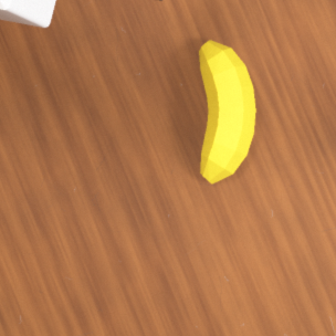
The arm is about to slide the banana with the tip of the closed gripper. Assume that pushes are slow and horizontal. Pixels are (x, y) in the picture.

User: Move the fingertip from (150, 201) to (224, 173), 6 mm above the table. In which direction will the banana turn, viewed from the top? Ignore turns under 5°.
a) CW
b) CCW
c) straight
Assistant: b
